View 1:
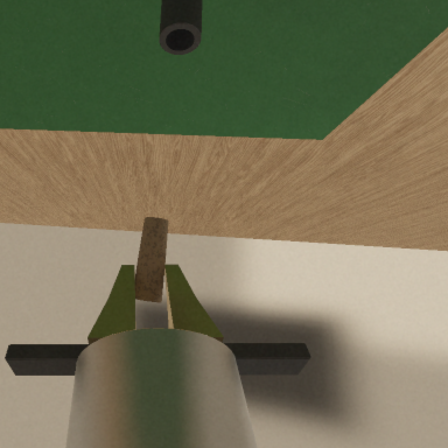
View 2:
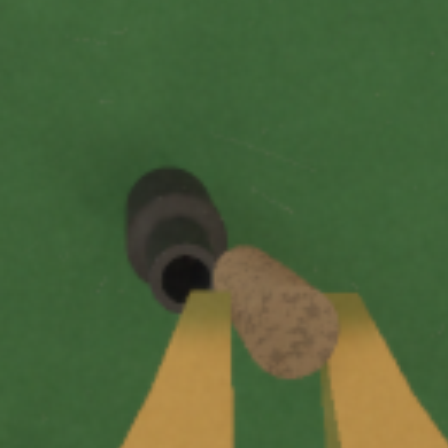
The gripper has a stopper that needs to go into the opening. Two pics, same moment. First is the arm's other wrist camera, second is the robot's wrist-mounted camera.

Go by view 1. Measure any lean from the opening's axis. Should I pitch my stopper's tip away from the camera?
Yes.

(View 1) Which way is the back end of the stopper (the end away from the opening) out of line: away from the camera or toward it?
Away from the camera

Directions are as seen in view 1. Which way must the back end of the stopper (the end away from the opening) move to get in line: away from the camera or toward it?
Toward it

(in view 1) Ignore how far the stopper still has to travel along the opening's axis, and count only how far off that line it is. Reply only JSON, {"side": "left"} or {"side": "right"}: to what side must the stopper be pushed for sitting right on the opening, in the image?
{"side": "right"}

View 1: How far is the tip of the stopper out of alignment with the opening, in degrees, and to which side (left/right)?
4 degrees, right

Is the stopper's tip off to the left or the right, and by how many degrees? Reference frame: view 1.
The right, 4°

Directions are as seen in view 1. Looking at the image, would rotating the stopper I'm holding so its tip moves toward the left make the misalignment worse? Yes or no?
No

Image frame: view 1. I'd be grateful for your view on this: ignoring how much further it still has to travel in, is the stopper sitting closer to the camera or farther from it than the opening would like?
farther

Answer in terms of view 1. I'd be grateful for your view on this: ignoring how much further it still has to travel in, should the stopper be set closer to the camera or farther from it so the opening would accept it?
closer

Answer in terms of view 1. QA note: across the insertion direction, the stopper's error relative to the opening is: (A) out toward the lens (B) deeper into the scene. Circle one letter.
B
